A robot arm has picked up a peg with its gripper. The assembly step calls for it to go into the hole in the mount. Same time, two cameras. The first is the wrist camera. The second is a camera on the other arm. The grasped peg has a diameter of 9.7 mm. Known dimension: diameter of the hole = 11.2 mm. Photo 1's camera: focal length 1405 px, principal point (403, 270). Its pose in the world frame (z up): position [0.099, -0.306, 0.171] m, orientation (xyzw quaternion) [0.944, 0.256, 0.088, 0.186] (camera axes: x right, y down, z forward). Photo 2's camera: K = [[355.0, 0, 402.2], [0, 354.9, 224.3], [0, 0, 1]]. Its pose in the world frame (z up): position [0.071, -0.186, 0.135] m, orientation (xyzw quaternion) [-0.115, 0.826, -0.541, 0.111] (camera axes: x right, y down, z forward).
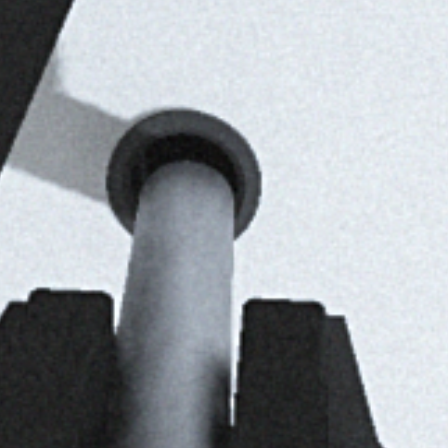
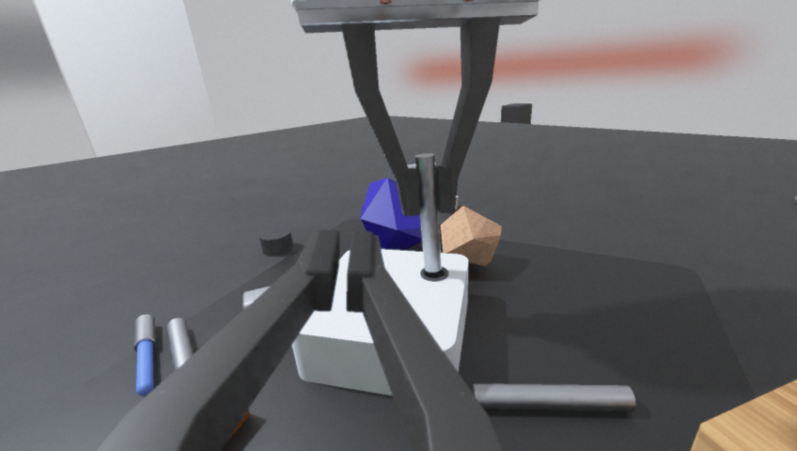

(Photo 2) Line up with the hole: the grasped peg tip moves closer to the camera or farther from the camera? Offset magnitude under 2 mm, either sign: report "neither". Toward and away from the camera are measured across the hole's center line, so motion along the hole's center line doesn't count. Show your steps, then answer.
Photo 2: tip at (433, 267), hole at (434, 272)
Photo 1: tip at (186, 204), hole at (184, 186)
Let g be the gap along the axis, d the offset away from photo 2's camera, and s the offset to the right in photo 2
s ≈ -0.7 mm
In photo 2 it looks 2.5 mm out along the axis: 0.86 g + 0.51 d = 2.5
In photo 1 it looks 1.8 mm out along the axis: 0.35 g + 0.94 d - 0.04 s = 1.8
Solving: g = 2.3 mm, d = 1.0 mm
=> neither

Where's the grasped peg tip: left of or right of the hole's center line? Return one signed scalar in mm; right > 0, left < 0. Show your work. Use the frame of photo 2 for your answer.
Tip at (433, 267), hole at (434, 272)
Gap along the axis ≈ 2.3 mm
Pushed straight in, it lands at (433, 271)
Its miss has a component of 1.2 px left
Scale that way ≈ 1.77 px/mm
Offset = 1.2 / 1.77 = 0.7 mm
=> -0.7

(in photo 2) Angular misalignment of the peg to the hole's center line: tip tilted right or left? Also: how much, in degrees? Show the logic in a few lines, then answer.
Tip at (433, 267)
50 mm back along its center line: (426, 182)
If it were straight, that would be at (430, 182)
The difference has a component of 4.0 px left
At about 1.95 px/mm, that's 4.0 / 1.95 = 2.1 mm
Its back end leans asin(2.1 / 50) = 2° that way, so its tip points right
=> right, 2°

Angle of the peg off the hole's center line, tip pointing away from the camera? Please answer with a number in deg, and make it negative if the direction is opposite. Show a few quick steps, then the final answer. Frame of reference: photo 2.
Tip at (433, 267)
50 mm back along its center line: (426, 182)
If it were straight, that would be at (430, 182)
The difference has a component of 0.5 px farther from the camera
At about 0.56 px/mm, that's 0.5 / 0.56 = 0.9 mm
Its back end leans asin(0.9 / 50) = 1° that way, so its tip points closer to the camera
=> -1
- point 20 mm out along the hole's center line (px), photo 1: (168, 260)
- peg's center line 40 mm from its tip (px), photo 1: (169, 397)
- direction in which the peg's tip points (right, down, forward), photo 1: [-0.10, -0.42, 0.90]
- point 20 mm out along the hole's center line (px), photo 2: (433, 240)
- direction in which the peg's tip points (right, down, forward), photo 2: [0.10, 0.92, 0.37]
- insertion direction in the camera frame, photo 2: [0.06, 0.92, 0.39]
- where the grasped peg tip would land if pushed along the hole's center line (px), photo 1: (188, 196)

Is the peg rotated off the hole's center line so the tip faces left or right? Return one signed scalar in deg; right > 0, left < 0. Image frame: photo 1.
-2
